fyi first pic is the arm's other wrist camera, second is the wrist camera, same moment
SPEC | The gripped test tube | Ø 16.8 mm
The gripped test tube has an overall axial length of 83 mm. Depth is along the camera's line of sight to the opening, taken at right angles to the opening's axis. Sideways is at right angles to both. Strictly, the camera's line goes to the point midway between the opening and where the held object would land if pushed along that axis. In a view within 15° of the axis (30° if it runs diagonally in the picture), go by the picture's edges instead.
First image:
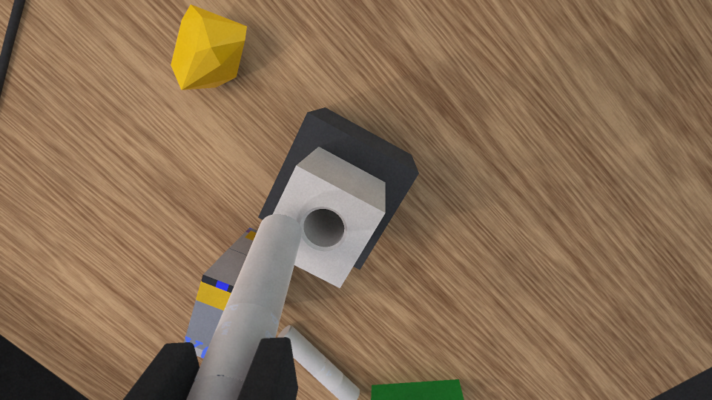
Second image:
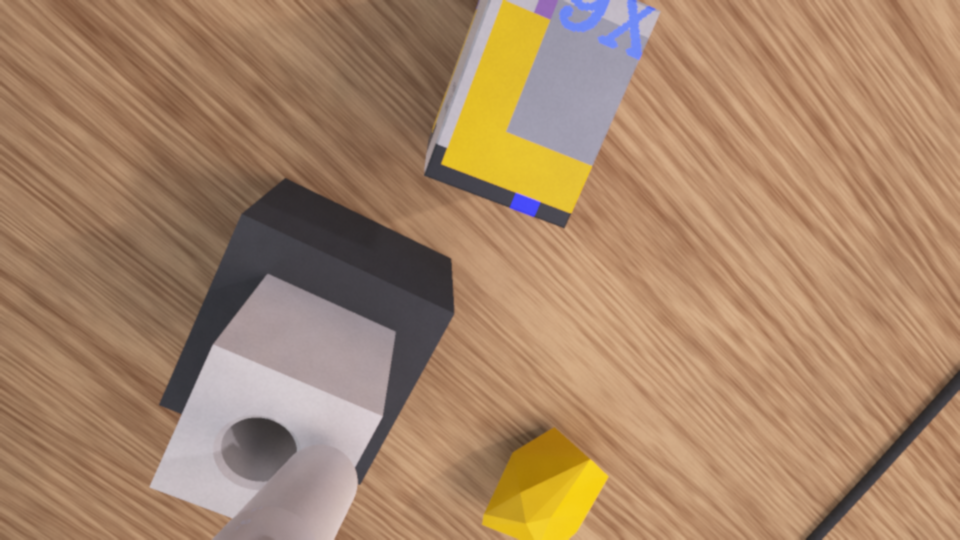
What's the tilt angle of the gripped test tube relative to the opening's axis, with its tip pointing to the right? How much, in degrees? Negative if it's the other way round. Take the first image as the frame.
-11

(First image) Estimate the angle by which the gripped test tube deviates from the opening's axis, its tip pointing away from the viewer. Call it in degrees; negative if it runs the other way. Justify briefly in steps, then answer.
If it were straight, the gripped test tube would be seen about 28° from end-on
It's seen about 44° from end-on
Its tail end leans 44 - 28 = 16° away from the viewer, so its tip points toward the viewer
=> -16

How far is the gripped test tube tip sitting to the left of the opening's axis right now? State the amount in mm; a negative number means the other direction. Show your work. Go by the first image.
Tip at [281, 228], opening at [323, 229]
Gap along the axis ≈ 7.3 mm
Pushed straight in, it lands at [286, 222]
Its miss has a component of 35.1 px to the left
Scale that way ≈ 2.4 px/mm
Offset = 35.1 / 2.4 = 14.6 mm
=> 14.6
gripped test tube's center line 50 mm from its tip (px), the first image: [241, 347]
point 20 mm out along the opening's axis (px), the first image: [313, 250]
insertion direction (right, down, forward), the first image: [0.08, -0.30, 0.95]
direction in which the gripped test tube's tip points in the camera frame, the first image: [0.05, -0.59, 0.80]
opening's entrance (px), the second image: [257, 453]
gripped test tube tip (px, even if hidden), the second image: [320, 481]
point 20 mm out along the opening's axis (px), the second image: [232, 510]
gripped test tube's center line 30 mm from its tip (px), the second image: [284, 531]
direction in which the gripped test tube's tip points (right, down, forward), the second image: [-0.03, 0.01, 1.00]
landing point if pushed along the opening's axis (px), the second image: [325, 461]
